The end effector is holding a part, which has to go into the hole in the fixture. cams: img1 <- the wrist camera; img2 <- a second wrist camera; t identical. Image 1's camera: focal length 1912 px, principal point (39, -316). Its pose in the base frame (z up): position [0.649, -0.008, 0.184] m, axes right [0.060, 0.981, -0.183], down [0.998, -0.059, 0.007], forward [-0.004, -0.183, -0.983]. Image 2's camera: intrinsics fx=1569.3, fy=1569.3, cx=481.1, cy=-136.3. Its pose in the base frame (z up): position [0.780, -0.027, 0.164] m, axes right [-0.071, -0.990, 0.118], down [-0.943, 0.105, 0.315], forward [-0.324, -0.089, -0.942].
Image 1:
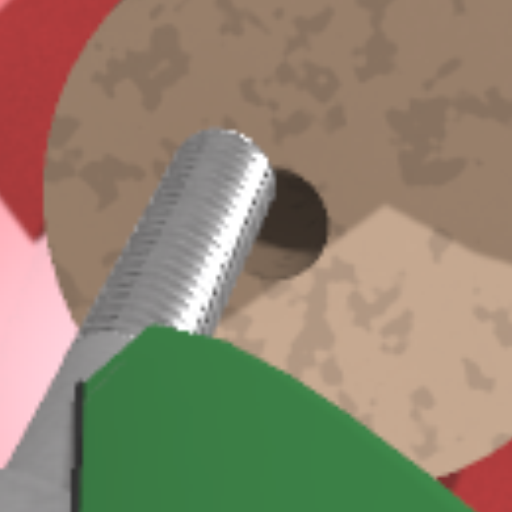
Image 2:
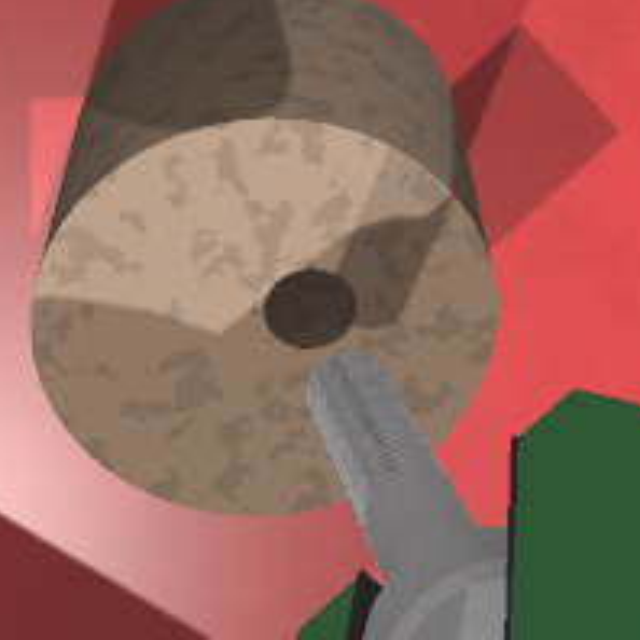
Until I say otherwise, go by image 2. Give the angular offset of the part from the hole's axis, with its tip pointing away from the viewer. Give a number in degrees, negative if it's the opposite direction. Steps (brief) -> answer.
Tip at (347, 389)
30 mm back along its center line: (421, 535)
If it were straight, that would be at (361, 639)
The difference has a component of 83.7 px toward the viewer
At about 10.6 px/mm, that's 83.7 / 10.6 = 7.9 mm
Its rear end leans asin(7.9 / 30) = 15° that way, so its tip points away from the viewer
Answer: 15

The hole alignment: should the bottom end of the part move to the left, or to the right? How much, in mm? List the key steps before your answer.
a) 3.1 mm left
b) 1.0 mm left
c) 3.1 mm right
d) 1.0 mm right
Tip at (347, 389), hole at (310, 309)
Gap along the axis ≈ 5.7 mm
Pushed straight in, it lands at (344, 353)
Its miss has a component of 32.6 px to the right
Scale that way ≈ 10.42 px/mm
Offset = 32.6 / 10.42 = 3.1 mm
Answer: a

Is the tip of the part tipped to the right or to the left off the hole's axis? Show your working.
Tip at (347, 389)
30 mm back along its center line: (421, 535)
If it were straight, that would be at (361, 639)
The difference has a component of 63.6 px to the right
At about 13.27 px/mm, that's 63.6 / 13.27 = 4.8 mm
Its rear end leans asin(4.8 / 30) = 9° that way, so its tip points to the left
Answer: Left

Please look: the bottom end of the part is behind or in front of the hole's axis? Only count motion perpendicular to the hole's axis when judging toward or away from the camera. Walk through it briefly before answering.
Image 2: tip at (347, 389), hole at (310, 309)
Image 1: tip at (225, 173), hole at (271, 223)
Let g be the gap along the axis, d the offset away from image 2's camera, and s the offset to the right in image 2
s ≈ 3.1 mm
In image 2 it looks 7.5 mm out along the axis: 0.56 g + 0.83 d - 0.01 s = 7.5
In image 1 it looks -2.7 mm out along the axis: 0.28 g - 0.94 d + 0.2 s = -2.7
Solving: g = 5.7 mm, d = 5.2 mm
Answer: Behind

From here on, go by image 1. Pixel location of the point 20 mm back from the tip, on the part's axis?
(150, 324)

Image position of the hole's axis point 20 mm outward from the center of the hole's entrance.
(252, 307)

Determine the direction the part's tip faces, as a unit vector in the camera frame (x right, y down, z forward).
[0.33, -0.27, 0.90]

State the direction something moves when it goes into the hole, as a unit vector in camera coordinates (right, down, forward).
[0.18, -0.01, 0.98]

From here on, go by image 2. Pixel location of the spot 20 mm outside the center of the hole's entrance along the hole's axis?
(314, 447)

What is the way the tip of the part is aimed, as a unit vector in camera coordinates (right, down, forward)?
[-0.27, -0.04, 0.96]

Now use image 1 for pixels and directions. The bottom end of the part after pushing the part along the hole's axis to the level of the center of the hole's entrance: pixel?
(231, 154)

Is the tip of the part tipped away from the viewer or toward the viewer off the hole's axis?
Toward

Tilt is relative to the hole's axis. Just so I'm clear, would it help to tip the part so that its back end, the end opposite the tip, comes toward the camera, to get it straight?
Yes
